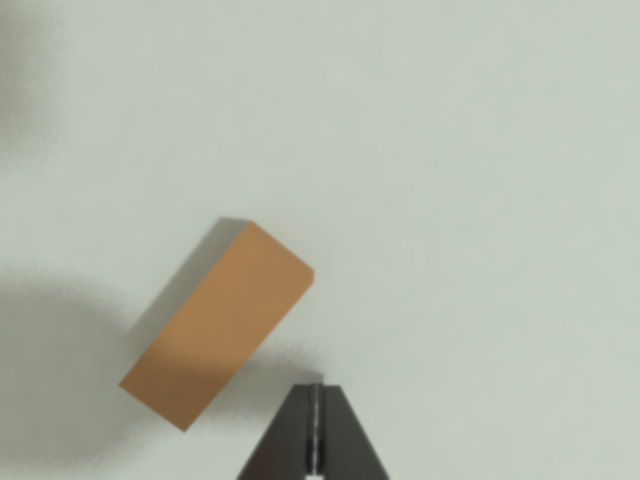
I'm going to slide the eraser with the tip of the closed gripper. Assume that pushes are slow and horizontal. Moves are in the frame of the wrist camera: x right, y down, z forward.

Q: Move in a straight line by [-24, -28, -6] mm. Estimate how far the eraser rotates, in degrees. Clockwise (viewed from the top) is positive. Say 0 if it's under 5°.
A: -34
